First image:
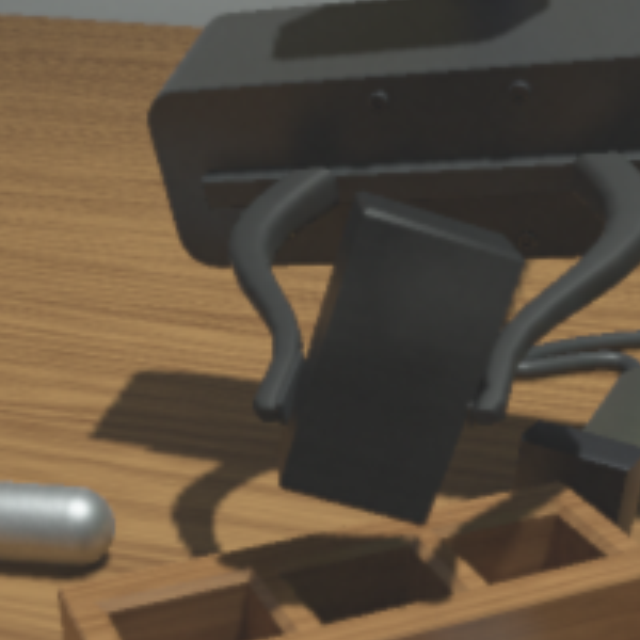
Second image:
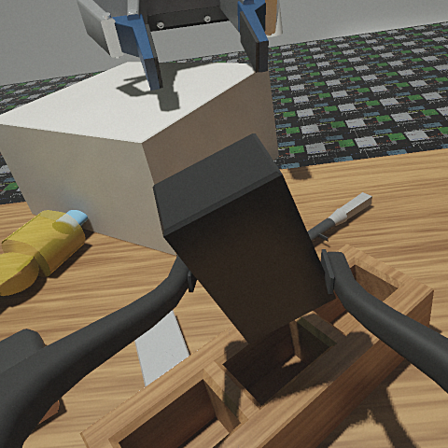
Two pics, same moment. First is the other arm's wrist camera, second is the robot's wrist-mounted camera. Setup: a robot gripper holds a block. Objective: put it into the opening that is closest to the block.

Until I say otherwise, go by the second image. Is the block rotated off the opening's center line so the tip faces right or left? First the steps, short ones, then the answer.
Tip at (281, 298)
50 mm back along its center line: (221, 195)
If it were straight, that would be at (263, 166)
The difference has a component of 45.0 px left
At about 3.76 px/mm, that's 45.0 / 3.76 = 12.0 mm
Its back end leans asin(12.0 / 50) = 14° that way, so its tip points right
Answer: right

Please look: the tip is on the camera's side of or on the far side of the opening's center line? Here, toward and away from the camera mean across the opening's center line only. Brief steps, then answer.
The second image: tip at (281, 298), opening at (275, 352)
The first image: tip at (348, 490), opening at (369, 576)
Let g be the gap along the axis, d the offset away from the second image's camera, and s the offset to the right in the second image
s ≈ 5.2 mm
In the second image it looks 16.7 mm out along the axis: 0.62 g + 0.78 d - 0.02 s = 16.7
In the first image it looks 17.9 mm out along the axis: 0.84 g - 0.54 d + 0.06 s = 17.9
Solving: g = 23.0 mm, d = 3.2 mm
Answer: far side

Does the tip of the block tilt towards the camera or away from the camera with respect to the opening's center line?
away

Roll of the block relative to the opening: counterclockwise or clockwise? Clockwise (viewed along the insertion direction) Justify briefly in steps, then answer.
Across its tip, its midline runs from (243, 318) to (320, 277)
Matched to the opening, that would run from (251, 330) to (310, 267)
So it's rolled about 23° clockwise
Answer: clockwise

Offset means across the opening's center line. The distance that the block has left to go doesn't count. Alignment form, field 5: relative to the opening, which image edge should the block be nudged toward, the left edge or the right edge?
Left edge

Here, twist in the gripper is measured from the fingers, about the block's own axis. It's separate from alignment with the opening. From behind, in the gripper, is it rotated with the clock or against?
against

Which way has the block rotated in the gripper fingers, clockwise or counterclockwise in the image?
Counterclockwise

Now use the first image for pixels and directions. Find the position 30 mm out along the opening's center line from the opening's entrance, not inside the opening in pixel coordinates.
(376, 455)

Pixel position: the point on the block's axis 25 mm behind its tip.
(386, 378)

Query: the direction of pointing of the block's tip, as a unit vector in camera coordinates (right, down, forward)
[-0.28, 0.84, 0.45]

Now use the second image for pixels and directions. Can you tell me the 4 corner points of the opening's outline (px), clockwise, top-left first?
(221, 360), (287, 311), (329, 343), (260, 402)

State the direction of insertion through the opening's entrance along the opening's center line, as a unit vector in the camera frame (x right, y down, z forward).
[0.13, 0.83, 0.55]

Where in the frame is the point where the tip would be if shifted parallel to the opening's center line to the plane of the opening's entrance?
(288, 342)

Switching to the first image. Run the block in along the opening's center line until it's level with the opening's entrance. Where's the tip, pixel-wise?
(343, 581)

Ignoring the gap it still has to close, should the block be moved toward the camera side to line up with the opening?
No

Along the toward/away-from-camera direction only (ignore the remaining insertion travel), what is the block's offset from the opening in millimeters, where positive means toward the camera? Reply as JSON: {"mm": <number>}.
{"mm": 2.5}
